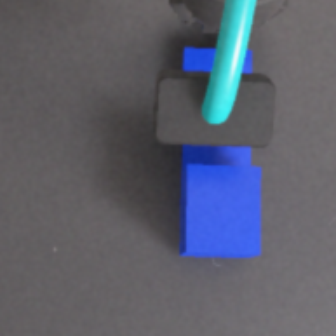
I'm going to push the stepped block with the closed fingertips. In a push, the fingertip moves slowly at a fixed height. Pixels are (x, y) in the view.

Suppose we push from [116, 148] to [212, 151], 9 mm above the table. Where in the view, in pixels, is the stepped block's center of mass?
[217, 183]

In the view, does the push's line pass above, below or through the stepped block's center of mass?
Above it

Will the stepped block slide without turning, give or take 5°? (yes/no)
no
